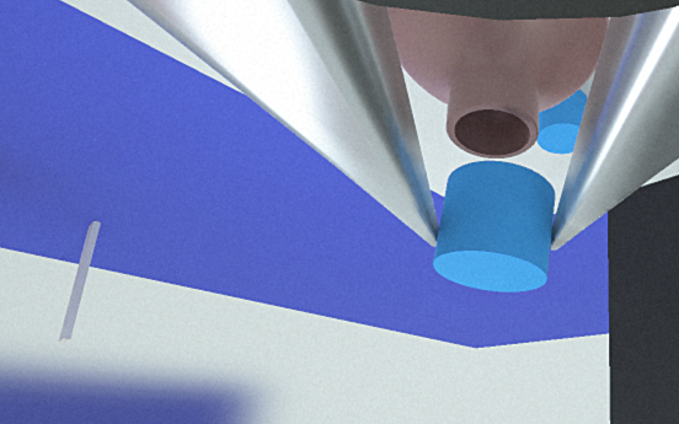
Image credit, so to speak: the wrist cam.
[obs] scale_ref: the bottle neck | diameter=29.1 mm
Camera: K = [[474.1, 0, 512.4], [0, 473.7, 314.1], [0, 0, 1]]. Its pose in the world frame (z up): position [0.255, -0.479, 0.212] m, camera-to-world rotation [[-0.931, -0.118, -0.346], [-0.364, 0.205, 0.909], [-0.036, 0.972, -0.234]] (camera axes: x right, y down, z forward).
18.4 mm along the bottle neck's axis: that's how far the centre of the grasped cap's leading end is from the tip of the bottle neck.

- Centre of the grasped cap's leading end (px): (501, 191)
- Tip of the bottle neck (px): (492, 134)
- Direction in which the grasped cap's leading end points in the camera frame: [0.12, -0.96, 0.26]
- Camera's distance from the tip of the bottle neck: 16.0 cm
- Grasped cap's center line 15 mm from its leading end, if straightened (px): (499, 236)
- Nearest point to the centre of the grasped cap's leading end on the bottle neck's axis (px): (489, 187)
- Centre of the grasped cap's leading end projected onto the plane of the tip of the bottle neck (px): (503, 138)
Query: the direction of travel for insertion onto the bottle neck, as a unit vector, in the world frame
[0.00, 0.00, -1.00]
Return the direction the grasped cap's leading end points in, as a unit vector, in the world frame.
[-0.08, -0.01, -1.00]
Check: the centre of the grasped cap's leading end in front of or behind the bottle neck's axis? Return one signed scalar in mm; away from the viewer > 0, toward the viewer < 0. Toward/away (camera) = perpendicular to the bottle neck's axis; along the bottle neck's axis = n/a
+2
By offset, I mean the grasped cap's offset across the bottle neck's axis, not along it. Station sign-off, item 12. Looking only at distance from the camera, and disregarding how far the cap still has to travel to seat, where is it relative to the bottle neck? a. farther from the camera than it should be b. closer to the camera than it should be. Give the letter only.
a
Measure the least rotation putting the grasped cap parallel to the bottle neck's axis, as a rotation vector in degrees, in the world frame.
[0, -5, 0]
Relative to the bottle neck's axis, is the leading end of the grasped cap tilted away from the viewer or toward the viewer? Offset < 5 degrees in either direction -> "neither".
neither
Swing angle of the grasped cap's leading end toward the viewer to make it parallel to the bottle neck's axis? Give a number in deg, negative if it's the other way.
+1
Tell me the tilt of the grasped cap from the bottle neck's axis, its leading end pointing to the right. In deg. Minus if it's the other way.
+5
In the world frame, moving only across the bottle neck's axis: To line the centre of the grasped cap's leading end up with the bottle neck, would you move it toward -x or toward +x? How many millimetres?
+x, 4 mm
